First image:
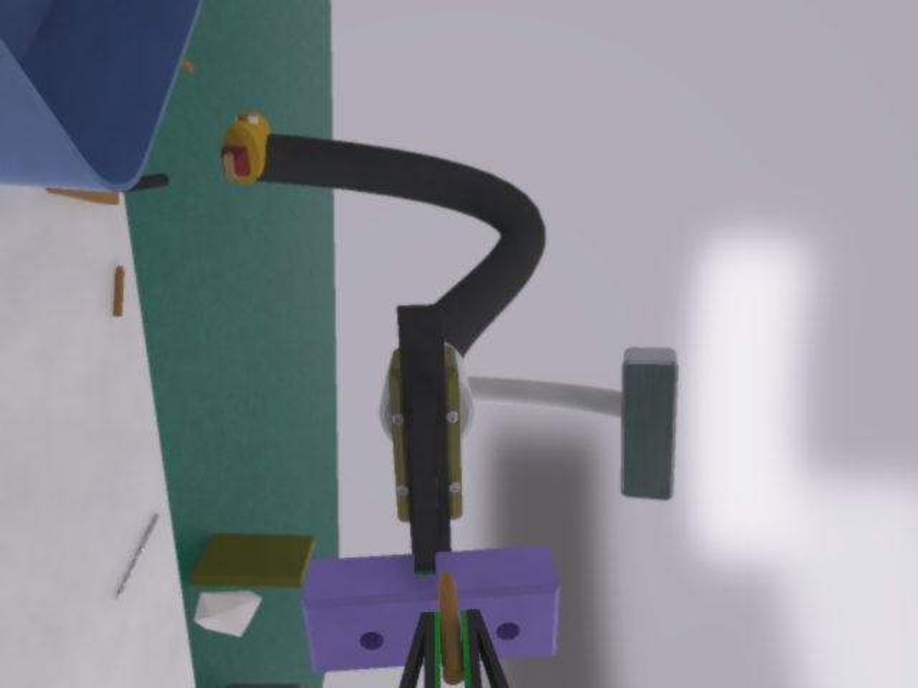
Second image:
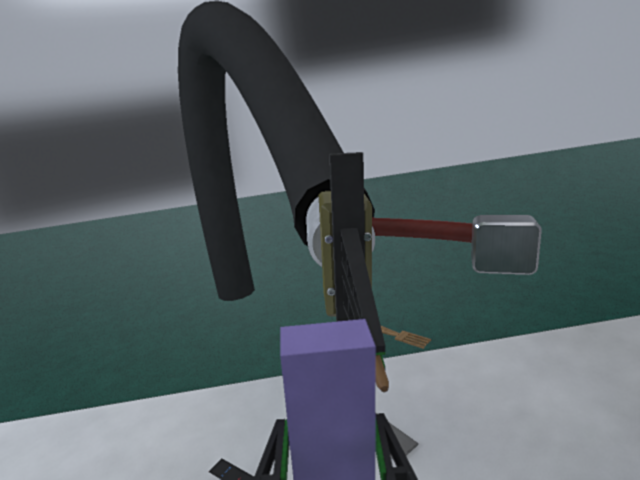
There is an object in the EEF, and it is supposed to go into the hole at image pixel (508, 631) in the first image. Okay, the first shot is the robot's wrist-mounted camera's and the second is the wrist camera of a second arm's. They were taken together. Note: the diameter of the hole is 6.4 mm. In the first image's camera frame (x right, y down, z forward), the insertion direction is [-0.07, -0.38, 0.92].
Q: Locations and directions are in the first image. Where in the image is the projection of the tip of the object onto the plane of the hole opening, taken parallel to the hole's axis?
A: [445, 573]

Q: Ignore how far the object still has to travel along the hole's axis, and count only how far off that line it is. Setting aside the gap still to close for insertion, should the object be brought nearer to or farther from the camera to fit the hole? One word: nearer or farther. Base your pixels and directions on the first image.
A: farther

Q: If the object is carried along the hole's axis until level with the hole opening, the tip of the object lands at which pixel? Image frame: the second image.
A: [385, 390]

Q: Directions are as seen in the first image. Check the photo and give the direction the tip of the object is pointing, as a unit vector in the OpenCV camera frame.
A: [-0.09, -0.37, 0.93]

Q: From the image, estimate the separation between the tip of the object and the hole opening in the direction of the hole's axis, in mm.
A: 1

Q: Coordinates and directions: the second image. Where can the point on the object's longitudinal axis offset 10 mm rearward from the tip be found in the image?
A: [378, 369]

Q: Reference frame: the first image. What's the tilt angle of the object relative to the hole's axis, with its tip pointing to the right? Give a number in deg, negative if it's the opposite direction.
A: -1

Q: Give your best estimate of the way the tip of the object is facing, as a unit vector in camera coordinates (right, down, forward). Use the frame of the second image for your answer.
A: [0.09, 0.38, -0.92]

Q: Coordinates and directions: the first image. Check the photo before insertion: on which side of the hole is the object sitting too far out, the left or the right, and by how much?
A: The left, 14 mm

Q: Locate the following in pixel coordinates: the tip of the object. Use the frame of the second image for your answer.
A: [384, 389]

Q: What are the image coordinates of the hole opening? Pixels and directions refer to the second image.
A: [321, 357]

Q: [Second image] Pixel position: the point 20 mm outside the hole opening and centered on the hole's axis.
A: [316, 324]

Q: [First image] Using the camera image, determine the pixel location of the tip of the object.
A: [446, 576]
